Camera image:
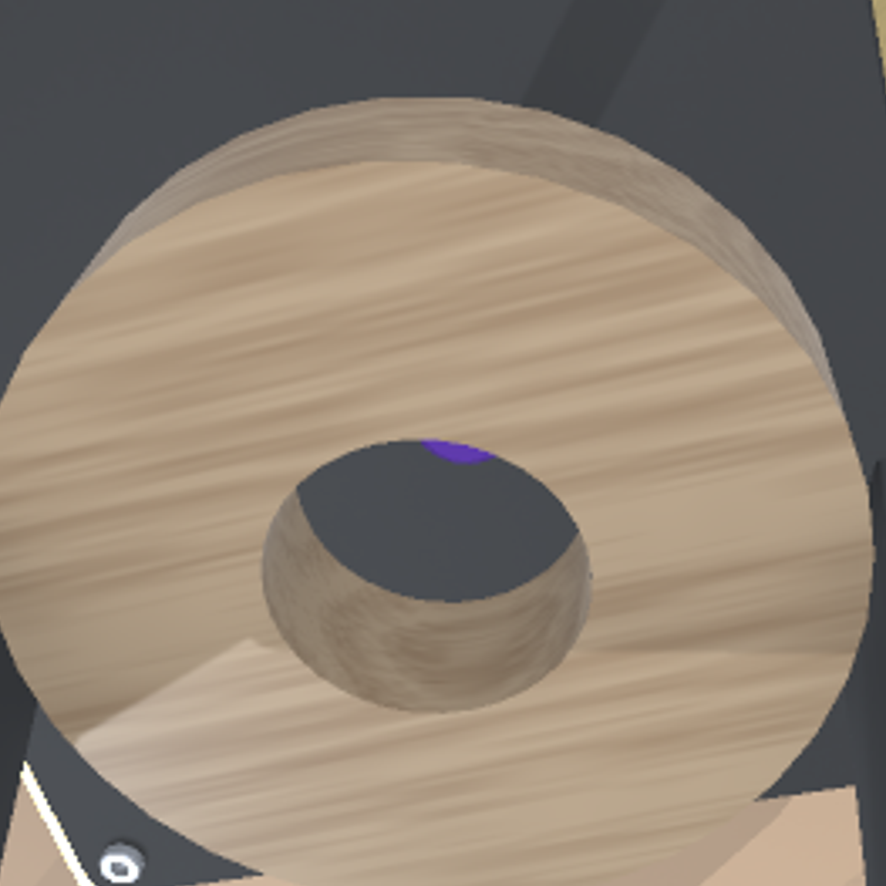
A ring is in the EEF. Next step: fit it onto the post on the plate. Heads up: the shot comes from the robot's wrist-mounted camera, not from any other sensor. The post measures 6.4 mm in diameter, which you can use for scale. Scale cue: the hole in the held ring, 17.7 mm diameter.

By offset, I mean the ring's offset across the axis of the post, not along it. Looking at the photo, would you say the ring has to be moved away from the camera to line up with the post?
No
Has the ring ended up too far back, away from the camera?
Yes
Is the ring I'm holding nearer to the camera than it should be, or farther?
It's farther than it should be.
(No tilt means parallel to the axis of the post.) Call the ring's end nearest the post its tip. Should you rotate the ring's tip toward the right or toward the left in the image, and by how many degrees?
Toward the right, 2.9°
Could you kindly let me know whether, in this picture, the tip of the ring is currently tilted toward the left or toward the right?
The tip is tilted toward the left.
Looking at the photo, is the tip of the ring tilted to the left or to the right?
To the left.
